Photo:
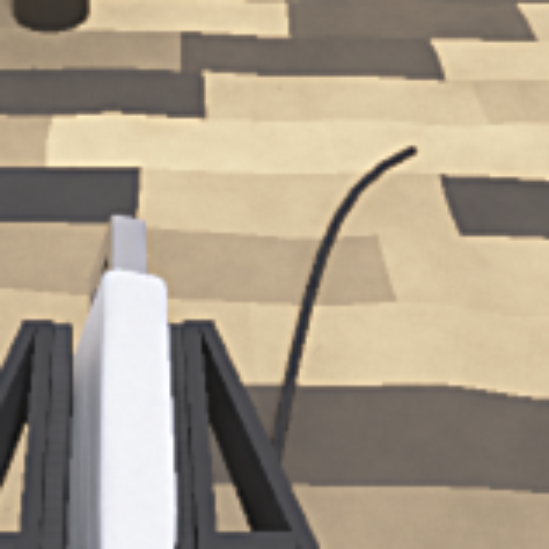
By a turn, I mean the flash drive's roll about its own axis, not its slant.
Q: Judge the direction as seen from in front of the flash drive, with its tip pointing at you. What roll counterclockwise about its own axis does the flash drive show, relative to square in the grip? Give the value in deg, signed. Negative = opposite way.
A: 16
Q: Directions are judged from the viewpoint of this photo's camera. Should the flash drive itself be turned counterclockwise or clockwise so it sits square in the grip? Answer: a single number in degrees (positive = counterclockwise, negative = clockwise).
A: 16
